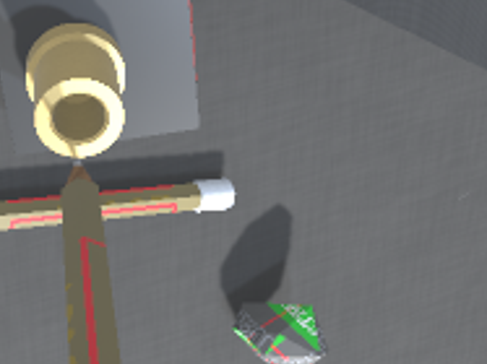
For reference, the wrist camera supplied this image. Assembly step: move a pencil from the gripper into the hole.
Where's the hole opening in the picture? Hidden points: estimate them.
(79, 118)
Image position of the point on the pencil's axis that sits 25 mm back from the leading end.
(81, 203)
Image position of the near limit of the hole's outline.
(77, 95)
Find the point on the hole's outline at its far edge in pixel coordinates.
(81, 141)
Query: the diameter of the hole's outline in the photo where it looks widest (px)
54
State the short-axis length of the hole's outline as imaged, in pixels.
47
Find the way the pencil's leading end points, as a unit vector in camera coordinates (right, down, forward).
[0.02, -0.44, 0.90]
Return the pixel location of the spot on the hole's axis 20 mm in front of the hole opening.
(82, 161)
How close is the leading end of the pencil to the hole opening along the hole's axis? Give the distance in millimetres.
0 mm
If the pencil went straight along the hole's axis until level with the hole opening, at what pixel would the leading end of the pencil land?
(77, 161)
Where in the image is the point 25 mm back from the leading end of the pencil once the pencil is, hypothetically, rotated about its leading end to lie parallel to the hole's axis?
(82, 218)
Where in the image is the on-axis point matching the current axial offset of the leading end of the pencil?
(79, 119)
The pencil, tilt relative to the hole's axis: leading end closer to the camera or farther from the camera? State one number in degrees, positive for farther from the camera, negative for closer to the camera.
+9.2
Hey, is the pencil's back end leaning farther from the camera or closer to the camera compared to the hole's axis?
Closer
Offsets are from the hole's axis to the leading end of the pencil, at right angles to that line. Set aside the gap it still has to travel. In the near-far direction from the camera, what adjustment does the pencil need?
Move it nearer the camera.
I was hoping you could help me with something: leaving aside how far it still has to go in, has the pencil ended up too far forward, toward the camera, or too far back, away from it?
back
